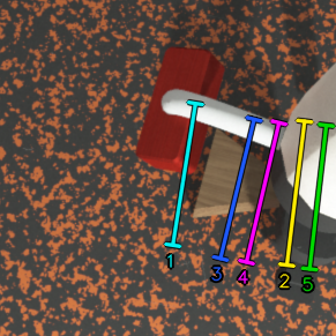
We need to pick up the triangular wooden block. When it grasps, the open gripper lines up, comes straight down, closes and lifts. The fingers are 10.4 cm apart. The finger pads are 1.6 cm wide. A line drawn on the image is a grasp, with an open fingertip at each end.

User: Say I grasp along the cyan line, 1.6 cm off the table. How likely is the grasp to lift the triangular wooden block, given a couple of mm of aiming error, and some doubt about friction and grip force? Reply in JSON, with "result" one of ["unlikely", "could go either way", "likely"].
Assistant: {"result": "unlikely"}
